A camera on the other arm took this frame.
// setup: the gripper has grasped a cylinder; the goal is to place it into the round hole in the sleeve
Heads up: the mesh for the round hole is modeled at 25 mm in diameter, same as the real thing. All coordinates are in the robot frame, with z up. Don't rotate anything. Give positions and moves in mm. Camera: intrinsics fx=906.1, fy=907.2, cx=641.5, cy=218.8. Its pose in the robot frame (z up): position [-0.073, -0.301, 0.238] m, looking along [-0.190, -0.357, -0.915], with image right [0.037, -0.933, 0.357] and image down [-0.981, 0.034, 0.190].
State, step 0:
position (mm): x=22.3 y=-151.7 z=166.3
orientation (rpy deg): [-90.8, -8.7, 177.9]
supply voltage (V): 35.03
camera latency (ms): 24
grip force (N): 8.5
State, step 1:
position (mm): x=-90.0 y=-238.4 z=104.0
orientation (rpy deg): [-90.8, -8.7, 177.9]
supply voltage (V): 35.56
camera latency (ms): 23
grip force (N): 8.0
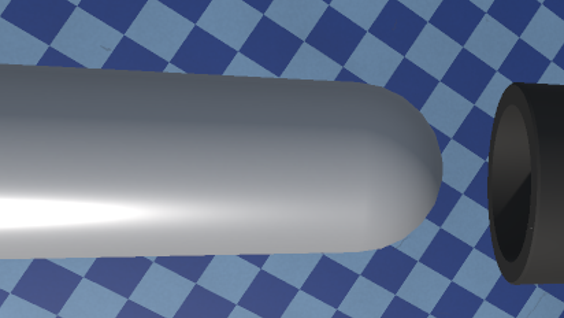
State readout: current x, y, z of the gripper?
x=-90.0 y=-238.4 z=104.0
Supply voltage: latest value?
35.56 V
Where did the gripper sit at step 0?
x=22.3 y=-151.7 z=166.3
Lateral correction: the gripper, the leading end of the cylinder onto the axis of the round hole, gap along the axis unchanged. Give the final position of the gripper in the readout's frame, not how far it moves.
x=-92.5 y=-238.2 z=101.5
